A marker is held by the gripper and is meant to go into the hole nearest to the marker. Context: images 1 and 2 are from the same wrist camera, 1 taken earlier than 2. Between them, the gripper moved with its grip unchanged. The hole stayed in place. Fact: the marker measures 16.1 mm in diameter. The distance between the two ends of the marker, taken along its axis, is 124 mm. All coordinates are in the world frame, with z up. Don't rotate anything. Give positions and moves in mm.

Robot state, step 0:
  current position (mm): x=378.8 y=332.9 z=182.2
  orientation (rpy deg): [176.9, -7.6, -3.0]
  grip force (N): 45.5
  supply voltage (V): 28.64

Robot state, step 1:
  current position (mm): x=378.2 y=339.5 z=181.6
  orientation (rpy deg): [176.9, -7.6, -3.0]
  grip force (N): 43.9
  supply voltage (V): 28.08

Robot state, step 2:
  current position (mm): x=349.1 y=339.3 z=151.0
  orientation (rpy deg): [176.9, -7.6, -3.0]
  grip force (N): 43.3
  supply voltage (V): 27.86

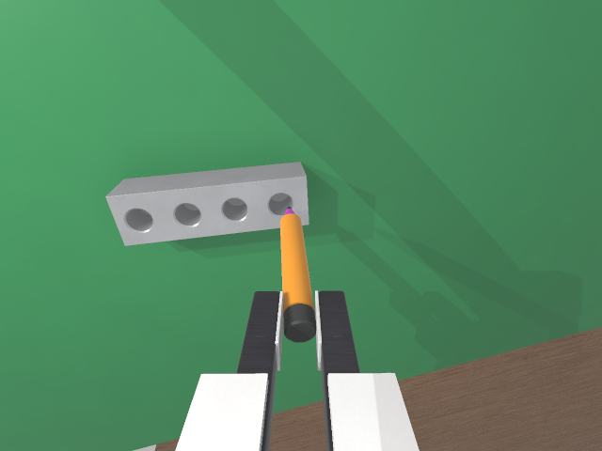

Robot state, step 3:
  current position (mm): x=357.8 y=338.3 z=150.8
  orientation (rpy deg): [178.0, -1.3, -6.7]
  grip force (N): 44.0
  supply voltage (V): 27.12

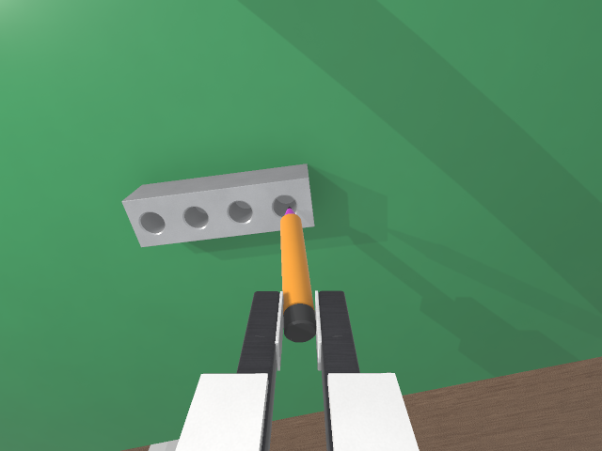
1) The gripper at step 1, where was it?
x=378.2 y=339.5 z=181.6
